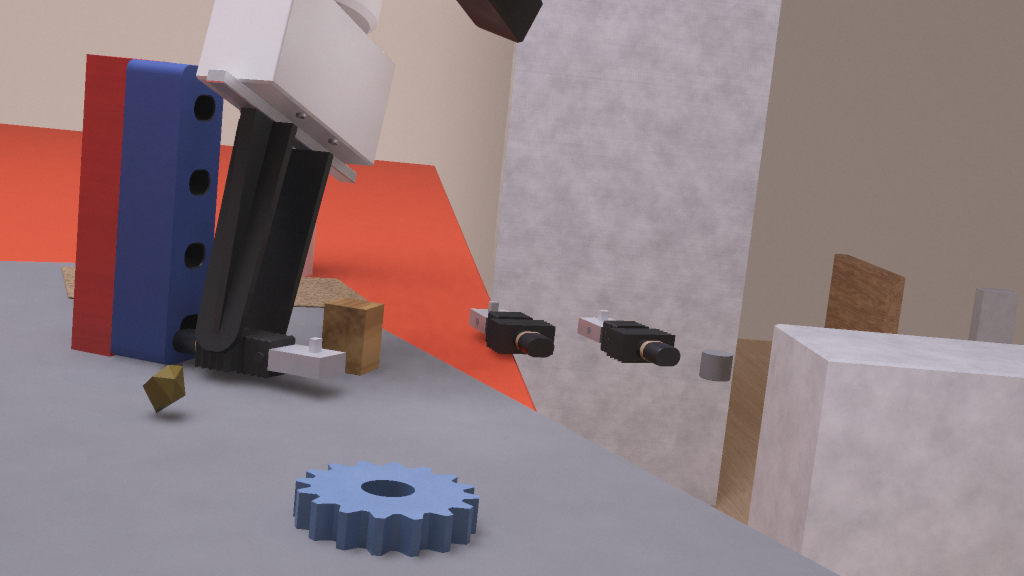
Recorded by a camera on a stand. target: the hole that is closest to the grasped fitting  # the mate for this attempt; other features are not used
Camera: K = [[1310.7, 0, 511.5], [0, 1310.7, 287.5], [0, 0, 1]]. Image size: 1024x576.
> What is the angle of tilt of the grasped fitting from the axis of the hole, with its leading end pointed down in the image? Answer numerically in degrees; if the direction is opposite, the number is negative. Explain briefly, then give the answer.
Leading end at [183, 340]
50 mm back along its center line: [272, 355]
If it were straight, that would be at [277, 357]
The difference has a component of 1.4 px up in the image
At about 2.24 px/mm, that's 1.4 / 2.24 = 0.6 mm
Its back end leans asin(0.6 / 50) = 1° that way, so its leading end points down in the image
Final answer: +1
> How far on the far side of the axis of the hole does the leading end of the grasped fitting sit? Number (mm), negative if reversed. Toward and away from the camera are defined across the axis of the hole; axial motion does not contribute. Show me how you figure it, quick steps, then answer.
Leading end at [183, 340], hole at [190, 327]
Gap along the axis ≈ 0.8 mm
Pushed straight in, it lands at [181, 339]
Its miss has a component of 6.2 px closer to the camera
Scale that way ≈ 1.18 px/mm
Offset = 6.2 / 1.18 = 5.3 mm
Final answer: -5.3
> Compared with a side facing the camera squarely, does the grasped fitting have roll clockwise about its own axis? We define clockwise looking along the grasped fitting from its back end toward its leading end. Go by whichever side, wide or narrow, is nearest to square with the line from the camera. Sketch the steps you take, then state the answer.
Across its leading end, its midline runs from [182, 350] to [183, 329]
Square to the camera, that would run from [181, 350] to [185, 329]
So it's rolled about 12° counterclockwise
Final answer: No
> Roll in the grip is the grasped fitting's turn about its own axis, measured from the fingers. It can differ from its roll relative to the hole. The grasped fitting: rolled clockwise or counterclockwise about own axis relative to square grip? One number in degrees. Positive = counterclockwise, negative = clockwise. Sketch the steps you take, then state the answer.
Across its leading end, its midline runs from [182, 350] to [183, 329]
Square in the fingers, that would run from [180, 350] to [185, 329]
So it's rolled about 19° counterclockwise
Final answer: +19
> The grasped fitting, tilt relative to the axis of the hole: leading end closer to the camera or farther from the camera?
Farther
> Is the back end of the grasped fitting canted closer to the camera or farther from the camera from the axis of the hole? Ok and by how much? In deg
Closer, 6°
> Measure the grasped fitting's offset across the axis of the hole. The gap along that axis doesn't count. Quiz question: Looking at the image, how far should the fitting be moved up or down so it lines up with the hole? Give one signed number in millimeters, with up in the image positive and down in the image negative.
+6.4 mm
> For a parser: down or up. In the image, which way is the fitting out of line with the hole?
down
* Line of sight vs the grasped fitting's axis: 52°
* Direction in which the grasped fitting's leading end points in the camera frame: [-0.90, -0.12, 0.41]
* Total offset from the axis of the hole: 8.3 mm
